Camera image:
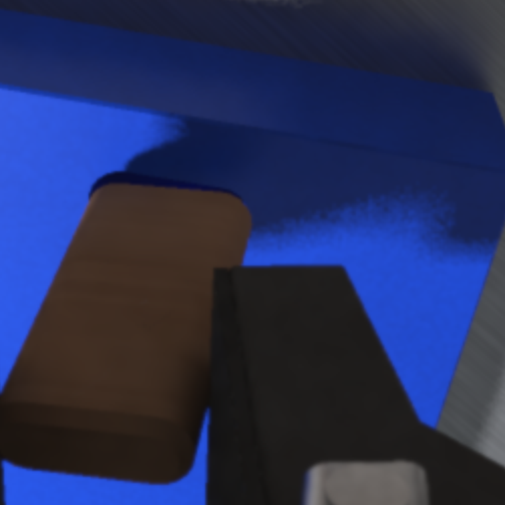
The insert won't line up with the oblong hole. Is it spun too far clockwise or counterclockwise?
It's spun 9.0° too far counterclockwise.

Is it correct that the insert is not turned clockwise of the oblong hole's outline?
Yes

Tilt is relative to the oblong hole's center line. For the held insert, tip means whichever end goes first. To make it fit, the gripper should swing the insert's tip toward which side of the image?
Left

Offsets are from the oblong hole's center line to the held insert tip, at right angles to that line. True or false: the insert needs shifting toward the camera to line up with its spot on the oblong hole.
False
